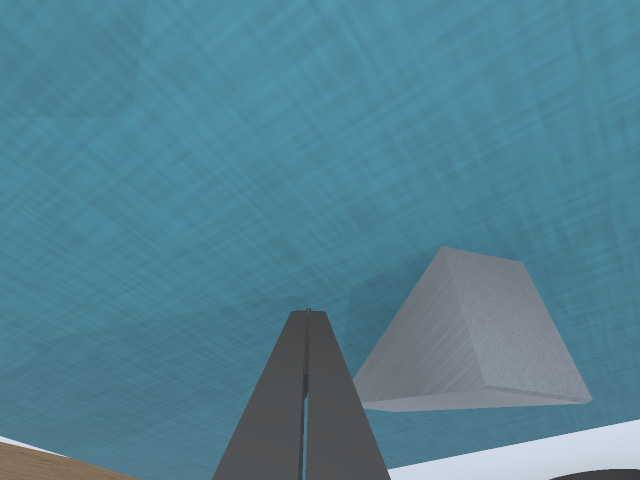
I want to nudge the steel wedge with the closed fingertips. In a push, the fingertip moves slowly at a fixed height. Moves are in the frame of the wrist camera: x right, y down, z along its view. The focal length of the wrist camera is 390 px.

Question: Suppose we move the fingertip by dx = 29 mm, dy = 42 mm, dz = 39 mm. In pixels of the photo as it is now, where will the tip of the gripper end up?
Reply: (377, 399)

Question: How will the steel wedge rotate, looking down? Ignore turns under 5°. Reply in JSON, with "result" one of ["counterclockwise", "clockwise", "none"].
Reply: {"result": "counterclockwise"}

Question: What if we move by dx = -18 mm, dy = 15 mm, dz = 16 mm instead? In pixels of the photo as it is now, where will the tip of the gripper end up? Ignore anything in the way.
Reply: (262, 353)

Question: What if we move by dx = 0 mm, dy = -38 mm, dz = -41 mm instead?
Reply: (303, 191)

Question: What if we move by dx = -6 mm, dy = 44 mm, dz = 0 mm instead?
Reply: (290, 455)
